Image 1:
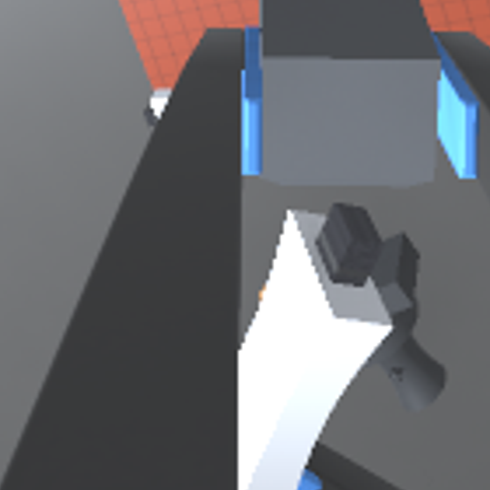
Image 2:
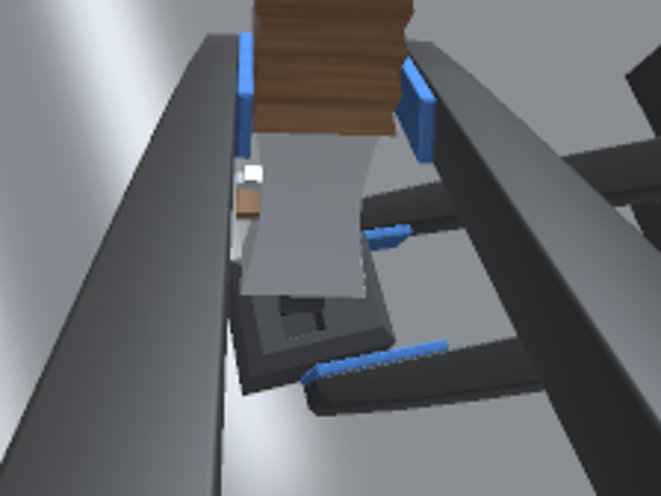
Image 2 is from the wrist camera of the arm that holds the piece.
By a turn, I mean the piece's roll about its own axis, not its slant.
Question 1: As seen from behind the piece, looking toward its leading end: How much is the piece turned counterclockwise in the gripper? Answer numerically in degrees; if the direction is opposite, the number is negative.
0
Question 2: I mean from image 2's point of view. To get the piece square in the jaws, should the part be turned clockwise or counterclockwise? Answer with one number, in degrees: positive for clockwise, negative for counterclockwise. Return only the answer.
0
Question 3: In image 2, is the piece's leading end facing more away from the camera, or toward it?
away
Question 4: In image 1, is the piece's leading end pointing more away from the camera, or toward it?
toward
